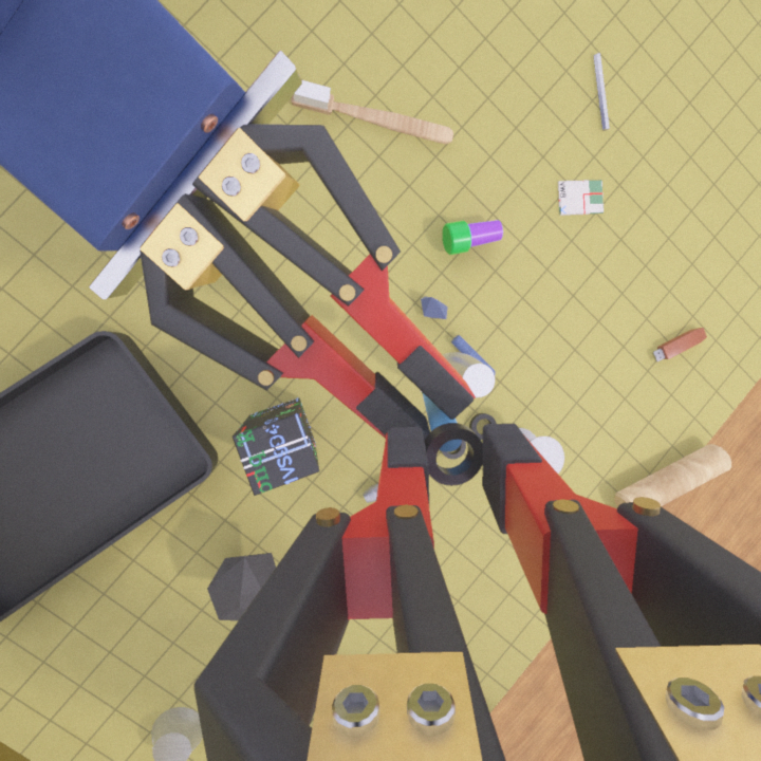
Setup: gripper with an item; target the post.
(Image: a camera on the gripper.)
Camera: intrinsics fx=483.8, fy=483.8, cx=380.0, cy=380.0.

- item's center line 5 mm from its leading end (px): [454, 457]
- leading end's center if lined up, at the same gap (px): [448, 442]

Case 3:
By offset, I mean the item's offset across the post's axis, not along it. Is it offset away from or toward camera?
Away
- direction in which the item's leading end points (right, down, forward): [-0.17, -0.25, 0.95]
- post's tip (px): [447, 438]
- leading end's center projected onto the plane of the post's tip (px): [448, 446]

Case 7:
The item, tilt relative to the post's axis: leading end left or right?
left

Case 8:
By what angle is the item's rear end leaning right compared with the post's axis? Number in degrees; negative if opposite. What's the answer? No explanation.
+10
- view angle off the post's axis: 23 degrees
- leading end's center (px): [449, 450]
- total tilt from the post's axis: 11 degrees
